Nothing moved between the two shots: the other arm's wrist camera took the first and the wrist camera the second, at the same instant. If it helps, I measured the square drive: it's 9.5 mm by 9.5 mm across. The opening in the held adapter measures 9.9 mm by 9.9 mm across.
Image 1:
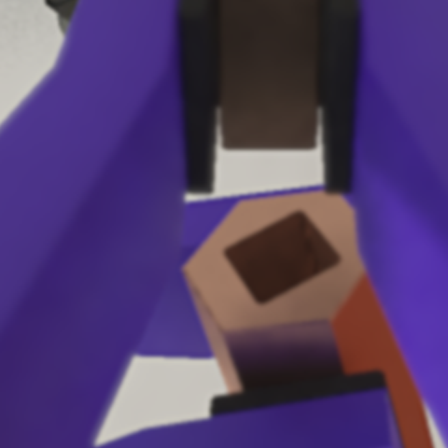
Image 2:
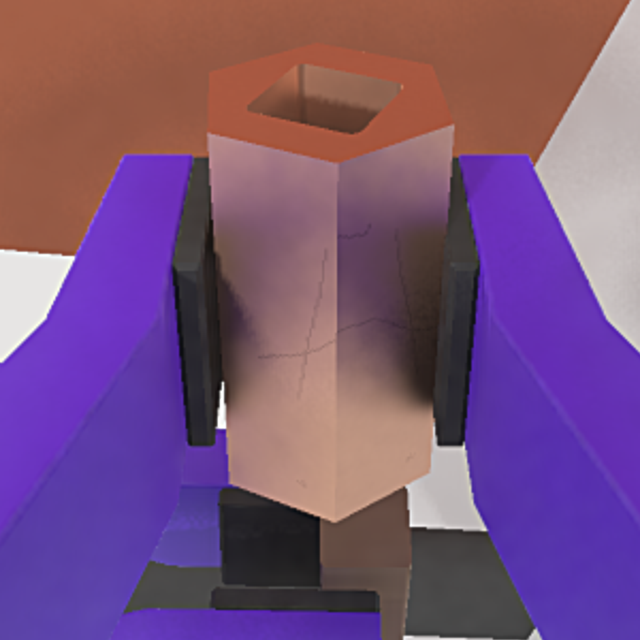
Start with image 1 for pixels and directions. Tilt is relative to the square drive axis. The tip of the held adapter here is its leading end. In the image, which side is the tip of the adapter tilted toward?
Left
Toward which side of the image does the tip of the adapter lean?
Left
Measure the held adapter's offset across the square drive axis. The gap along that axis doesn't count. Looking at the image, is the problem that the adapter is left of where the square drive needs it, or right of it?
It's right of it.
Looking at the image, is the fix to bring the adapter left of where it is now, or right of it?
The fix is to bring it left.
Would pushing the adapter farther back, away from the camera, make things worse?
No
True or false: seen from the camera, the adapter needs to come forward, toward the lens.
False
